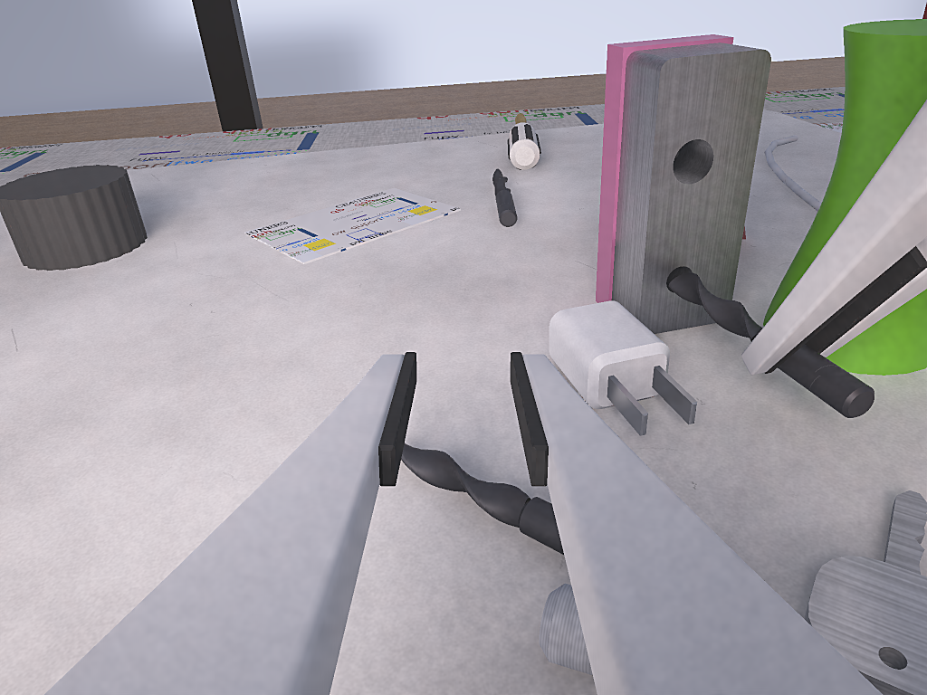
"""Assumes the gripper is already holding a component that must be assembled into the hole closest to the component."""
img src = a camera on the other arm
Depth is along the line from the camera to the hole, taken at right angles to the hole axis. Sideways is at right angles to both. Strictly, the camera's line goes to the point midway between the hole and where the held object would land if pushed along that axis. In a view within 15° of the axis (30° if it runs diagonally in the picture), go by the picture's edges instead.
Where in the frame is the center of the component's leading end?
[680, 280]
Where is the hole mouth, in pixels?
[679, 279]
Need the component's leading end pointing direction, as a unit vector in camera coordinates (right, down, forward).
[-0.28, -0.47, 0.84]
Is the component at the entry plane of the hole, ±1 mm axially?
Yes
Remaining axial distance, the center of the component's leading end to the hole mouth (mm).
0.3 mm
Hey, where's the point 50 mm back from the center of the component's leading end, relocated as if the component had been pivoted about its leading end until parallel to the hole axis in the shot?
[791, 364]
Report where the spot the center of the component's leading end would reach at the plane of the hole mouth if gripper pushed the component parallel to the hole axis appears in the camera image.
[679, 279]
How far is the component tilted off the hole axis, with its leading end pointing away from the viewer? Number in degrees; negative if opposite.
-2
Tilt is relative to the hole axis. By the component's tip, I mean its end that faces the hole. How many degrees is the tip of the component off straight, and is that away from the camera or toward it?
2°, toward the camera
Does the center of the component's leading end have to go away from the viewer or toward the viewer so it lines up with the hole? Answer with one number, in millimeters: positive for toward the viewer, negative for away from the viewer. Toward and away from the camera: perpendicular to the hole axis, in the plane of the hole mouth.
+0.1
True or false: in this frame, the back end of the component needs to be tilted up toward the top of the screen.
False
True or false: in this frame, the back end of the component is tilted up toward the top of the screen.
True
